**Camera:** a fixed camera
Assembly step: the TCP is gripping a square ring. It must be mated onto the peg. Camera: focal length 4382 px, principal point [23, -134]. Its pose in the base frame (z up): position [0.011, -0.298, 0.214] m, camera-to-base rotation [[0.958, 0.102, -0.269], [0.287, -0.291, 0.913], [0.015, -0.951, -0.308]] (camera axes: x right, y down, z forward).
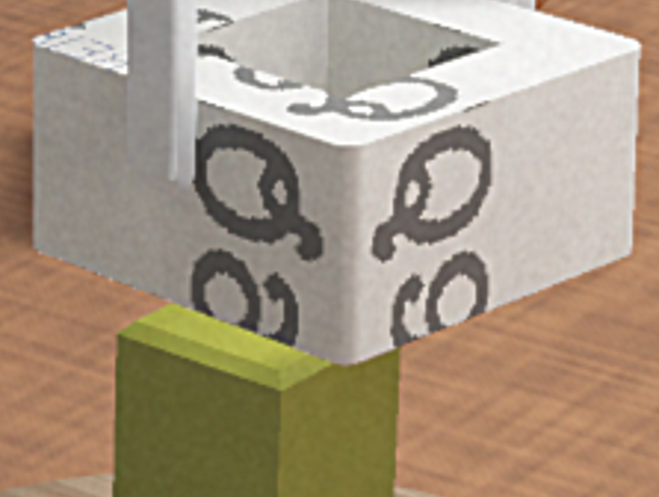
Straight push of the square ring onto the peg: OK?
Not yet. Roll the square ring 7 degrees anticlockwise, as seen from its tail end. Move the square ring 6.5 mm to the left. Then guide it straight on.

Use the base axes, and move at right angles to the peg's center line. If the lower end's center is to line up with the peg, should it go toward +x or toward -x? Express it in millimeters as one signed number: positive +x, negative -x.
-6.4

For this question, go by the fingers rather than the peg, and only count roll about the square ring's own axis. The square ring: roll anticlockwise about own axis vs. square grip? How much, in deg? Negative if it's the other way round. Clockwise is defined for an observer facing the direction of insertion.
2

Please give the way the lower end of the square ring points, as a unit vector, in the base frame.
[0.03, -0.03, -1.00]

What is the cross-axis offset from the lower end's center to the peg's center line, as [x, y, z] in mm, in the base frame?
[-6.4, -1.2, 0.0]

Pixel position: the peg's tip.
[260, 317]

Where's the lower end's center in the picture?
[331, 250]

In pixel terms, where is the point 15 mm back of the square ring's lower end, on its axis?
[334, 100]

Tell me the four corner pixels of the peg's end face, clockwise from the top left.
[135, 320], [242, 268], [383, 314], [279, 369]

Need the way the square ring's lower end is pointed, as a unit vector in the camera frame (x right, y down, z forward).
[0.00, 0.96, 0.28]

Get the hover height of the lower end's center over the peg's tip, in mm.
7.3

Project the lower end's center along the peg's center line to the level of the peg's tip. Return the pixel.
[329, 321]

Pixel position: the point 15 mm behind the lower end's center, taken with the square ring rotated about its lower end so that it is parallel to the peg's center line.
[337, 102]
